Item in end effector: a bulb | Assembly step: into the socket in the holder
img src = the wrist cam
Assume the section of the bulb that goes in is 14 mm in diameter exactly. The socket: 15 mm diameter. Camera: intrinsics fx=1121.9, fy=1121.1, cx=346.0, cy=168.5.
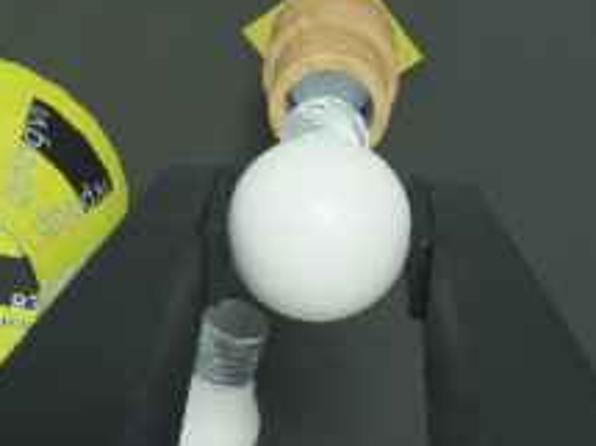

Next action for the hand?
It's lined up and straight, so push it straight in.
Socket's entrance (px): [328, 111]
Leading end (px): [324, 135]
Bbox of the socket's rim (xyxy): [283, 69, 374, 153]
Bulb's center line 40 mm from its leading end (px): [316, 269]
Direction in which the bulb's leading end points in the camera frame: [0.01, -0.44, 0.90]
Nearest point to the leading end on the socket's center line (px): [327, 135]
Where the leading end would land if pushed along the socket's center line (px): [326, 112]
